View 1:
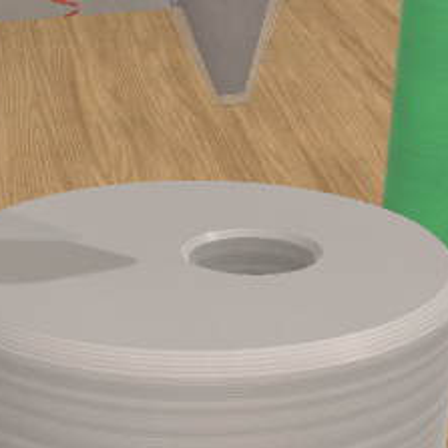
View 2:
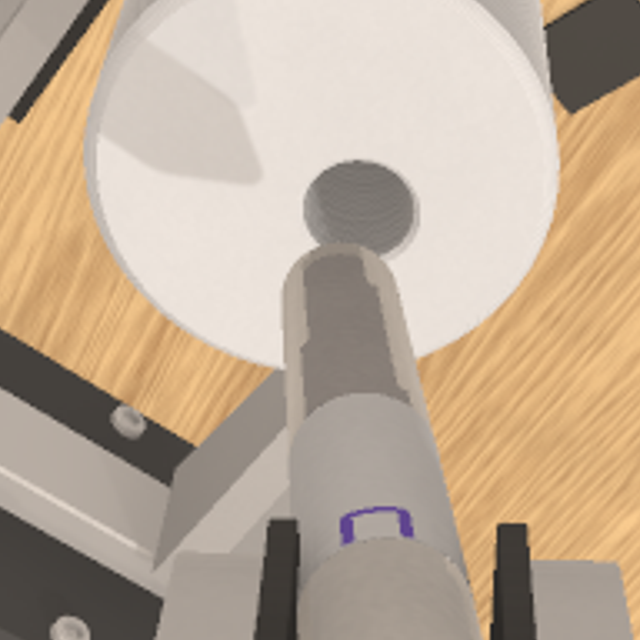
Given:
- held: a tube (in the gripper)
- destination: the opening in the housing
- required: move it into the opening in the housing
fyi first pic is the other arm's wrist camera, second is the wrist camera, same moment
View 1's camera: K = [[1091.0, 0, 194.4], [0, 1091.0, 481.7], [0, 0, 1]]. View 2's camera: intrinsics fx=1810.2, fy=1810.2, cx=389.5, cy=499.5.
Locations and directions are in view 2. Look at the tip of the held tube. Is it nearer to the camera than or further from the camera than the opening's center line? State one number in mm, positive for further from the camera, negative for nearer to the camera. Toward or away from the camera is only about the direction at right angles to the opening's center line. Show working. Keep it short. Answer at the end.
View 2: leading end at [335, 268], opening at [358, 214]
View 1: leading end at [231, 105], opening at [251, 250]
Let g be the gap along the axis, d the offset away from view 2's camera, and s the offset to the right in view 2
s ≈ -1.7 mm
In view 2 it looks 4.7 mm out along the axis: 0.49 g + 0.87 d + 0.01 s = 4.7
In view 1 it looks 10.7 mm out along the axis: 0.95 g - 0.26 d + 0.19 s = 10.7
Solving: g = 11.3 mm, d = -1.0 mm
Answer: -1.0
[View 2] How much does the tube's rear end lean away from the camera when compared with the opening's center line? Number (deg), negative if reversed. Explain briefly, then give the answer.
If it were straight, the tube would be seen about 31° from end-on
It's seen about 17° from end-on
Its rear end leans 31 - 17 = 14° nearer to the camera, so its leading end points further from the camera
Answer: -14
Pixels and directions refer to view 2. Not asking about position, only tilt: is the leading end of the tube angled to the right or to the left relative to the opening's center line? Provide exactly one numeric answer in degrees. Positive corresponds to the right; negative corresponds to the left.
-4
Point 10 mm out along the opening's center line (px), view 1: [255, 123]
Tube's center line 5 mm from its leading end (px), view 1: [227, 34]
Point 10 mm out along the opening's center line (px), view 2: [354, 270]
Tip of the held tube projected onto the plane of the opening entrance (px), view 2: [340, 204]
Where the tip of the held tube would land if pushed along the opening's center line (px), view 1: [228, 250]
